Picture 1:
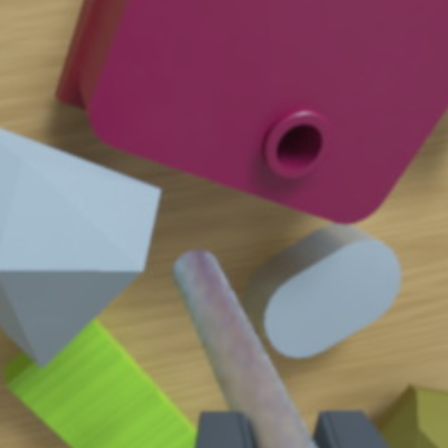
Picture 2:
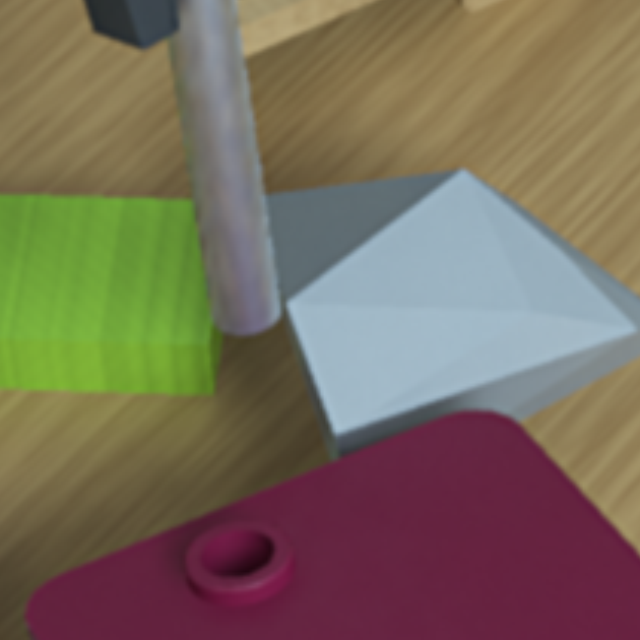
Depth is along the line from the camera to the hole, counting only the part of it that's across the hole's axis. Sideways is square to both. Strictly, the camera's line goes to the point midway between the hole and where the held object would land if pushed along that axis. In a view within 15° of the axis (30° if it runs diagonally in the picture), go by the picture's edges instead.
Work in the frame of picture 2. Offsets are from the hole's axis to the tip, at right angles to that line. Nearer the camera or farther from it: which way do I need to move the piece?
Nearer the camera.
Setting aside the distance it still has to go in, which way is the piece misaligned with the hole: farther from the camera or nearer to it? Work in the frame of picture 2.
Farther
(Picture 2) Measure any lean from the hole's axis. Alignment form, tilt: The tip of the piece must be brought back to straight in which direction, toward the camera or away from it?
The tip must be brought back 2° toward the camera.
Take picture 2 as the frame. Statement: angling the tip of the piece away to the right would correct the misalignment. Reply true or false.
true
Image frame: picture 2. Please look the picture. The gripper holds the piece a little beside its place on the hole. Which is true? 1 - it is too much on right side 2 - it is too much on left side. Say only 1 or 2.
1
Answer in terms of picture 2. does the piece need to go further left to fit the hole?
yes
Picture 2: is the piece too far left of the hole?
no
